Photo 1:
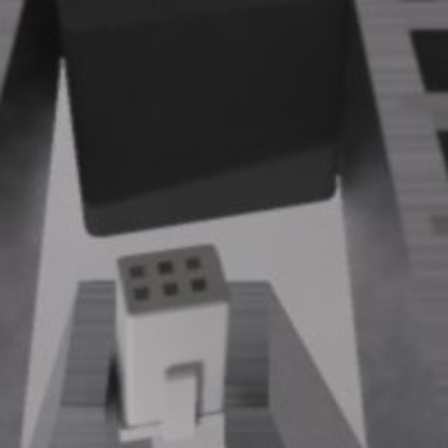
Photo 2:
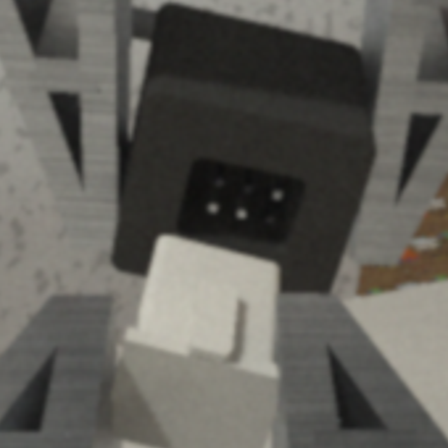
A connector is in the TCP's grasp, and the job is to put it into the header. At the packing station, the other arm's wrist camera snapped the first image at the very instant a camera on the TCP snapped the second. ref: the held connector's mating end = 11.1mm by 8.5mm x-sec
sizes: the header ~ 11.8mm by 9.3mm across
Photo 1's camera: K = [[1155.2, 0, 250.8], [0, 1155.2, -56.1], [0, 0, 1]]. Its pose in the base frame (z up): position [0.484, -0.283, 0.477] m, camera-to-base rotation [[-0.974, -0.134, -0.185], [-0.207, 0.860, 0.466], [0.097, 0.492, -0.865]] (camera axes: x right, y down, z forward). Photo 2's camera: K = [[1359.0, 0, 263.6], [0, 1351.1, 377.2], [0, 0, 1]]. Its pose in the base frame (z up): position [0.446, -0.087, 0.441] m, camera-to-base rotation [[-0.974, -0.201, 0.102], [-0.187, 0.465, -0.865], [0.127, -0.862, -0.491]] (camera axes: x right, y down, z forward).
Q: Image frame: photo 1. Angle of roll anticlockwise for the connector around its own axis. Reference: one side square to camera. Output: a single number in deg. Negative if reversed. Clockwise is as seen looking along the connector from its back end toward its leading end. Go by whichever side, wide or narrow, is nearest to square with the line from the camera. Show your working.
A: Across its leading end, its midline runs from (120,285) to (223,270)
Square to the camera, that would run from (120,277) to (225,277)
So it's rolled about 12° clockwise
So: -12

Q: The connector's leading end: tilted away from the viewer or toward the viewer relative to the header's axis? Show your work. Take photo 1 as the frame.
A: Leading end at (172,277)
10 mm back along its center line: (171,341)
If it were straight, that would be at (175,335)
The difference has a component of 5.7 px toward the viewer
At about 7.82 px/mm, that's 5.7 / 7.82 = 0.7 mm
Its back end leans asin(0.7 / 10) = 4° that way, so its leading end points away from the viewer
So: Away

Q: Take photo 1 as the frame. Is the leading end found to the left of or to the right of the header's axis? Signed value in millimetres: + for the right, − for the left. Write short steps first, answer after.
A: Leading end at (172,277), header at (195,137)
Gap along the axis ≈ 18.7 mm
Pushed straight in, it lands at (166,153)
Its miss has a component of 30.2 px to the left
Scale that way ≈ 10.38 px/mm
Offset = 30.2 / 10.38 = 2.9 mm
So: -2.9

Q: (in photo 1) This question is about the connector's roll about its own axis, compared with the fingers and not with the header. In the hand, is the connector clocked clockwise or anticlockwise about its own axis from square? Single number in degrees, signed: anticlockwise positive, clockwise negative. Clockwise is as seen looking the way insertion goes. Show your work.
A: Across its leading end, its midline runs from (120,285) to (223,270)
Square in the fingers, that would run from (120,275) to (225,280)
So it's rolled about 15° clockwise
So: -15

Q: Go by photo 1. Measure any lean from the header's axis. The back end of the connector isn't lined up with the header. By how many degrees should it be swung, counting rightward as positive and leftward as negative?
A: +3°

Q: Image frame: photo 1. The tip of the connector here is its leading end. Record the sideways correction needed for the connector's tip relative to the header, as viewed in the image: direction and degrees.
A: Left, 3°

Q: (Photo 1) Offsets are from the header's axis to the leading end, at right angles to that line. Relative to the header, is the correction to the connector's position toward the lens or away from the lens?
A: Away from the lens
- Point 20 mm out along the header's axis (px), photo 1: (199,270)
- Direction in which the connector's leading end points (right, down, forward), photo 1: [0.05, -0.85, -0.52]
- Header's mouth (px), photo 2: (240,207)
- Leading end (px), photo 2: (209,288)
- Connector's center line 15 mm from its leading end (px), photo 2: (196,376)
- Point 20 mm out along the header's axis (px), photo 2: (239,316)
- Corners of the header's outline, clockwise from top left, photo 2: (193,155), (309,180), (285,257), (173,234)
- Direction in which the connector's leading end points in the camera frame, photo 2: [0.03, -0.52, 0.85]
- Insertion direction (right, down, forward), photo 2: [-0.01, -0.59, 0.81]
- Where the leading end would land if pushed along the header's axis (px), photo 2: (213,189)
